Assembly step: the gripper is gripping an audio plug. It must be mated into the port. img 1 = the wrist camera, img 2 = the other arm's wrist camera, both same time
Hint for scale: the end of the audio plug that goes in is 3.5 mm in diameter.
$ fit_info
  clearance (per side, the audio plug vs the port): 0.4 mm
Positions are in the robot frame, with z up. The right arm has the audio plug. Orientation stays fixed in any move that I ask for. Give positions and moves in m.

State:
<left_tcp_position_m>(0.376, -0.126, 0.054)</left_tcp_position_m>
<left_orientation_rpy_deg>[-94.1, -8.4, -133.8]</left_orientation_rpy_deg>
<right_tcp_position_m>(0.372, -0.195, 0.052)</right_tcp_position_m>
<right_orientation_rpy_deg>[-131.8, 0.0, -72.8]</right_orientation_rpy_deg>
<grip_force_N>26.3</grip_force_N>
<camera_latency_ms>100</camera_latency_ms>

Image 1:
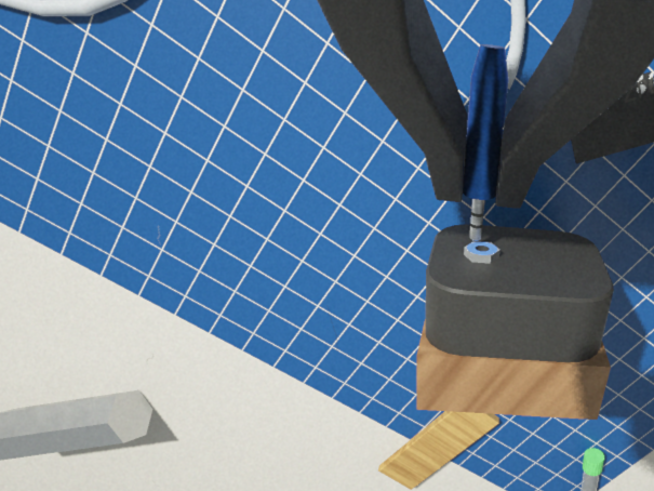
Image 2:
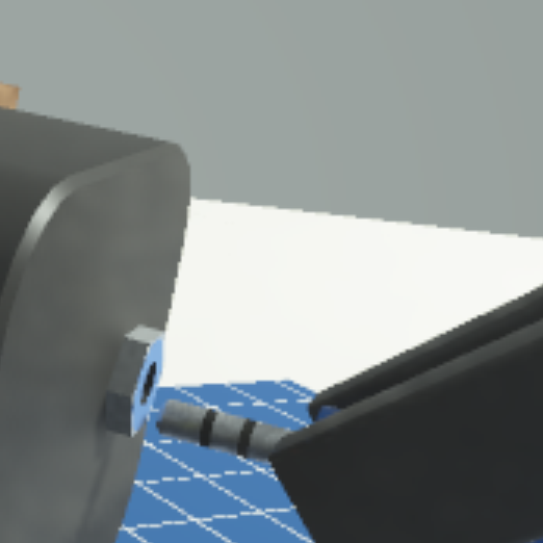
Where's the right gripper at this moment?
(0.372, -0.195, 0.052)
